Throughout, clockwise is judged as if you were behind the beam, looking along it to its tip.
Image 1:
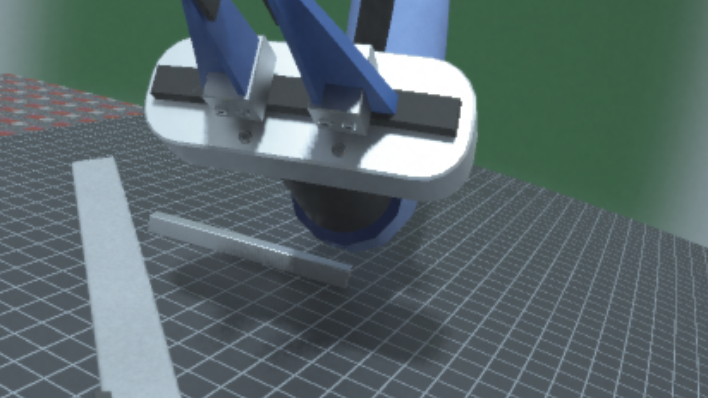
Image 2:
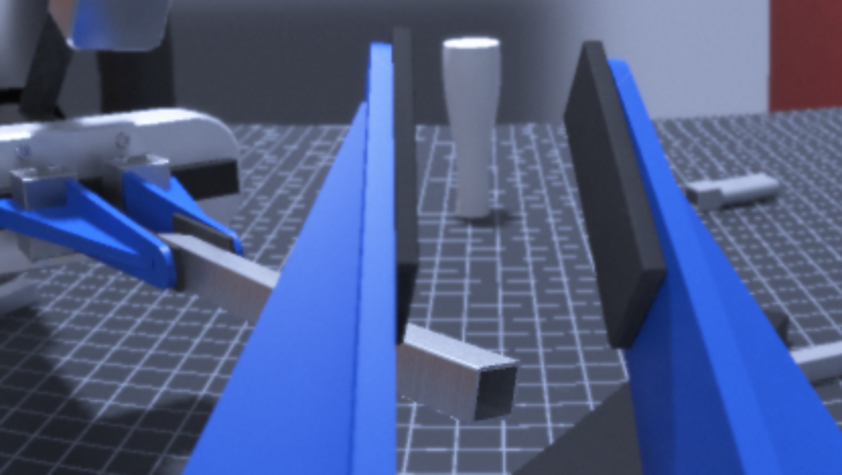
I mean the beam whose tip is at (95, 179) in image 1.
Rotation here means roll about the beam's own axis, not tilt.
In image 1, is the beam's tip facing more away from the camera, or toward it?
Away
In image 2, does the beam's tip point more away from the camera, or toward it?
Toward
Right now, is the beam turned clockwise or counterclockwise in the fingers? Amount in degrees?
13° counterclockwise
